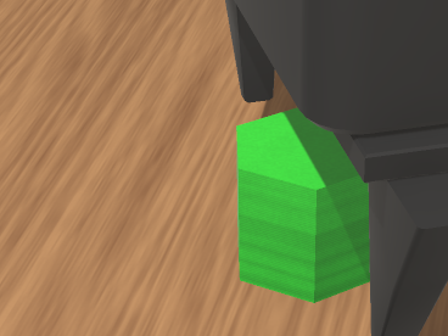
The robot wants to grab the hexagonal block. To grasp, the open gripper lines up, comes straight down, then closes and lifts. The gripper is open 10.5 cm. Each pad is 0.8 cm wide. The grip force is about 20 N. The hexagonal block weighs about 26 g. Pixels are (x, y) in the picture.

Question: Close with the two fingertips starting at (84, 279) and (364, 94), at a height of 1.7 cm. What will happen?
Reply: A finger catches its edge, and pushes it aside.
